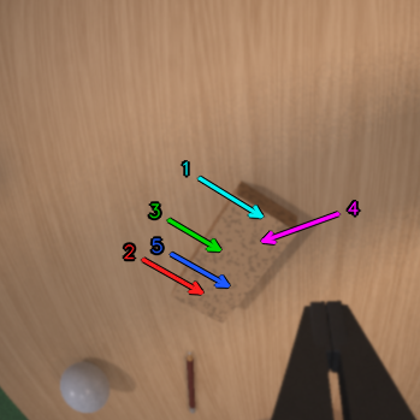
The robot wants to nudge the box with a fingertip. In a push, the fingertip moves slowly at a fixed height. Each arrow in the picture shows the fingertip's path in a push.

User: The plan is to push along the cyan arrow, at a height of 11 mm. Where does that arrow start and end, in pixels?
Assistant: From [199, 178] to [260, 216]

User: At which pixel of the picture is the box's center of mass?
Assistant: [230, 258]

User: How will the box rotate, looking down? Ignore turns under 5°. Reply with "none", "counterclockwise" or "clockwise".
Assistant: clockwise
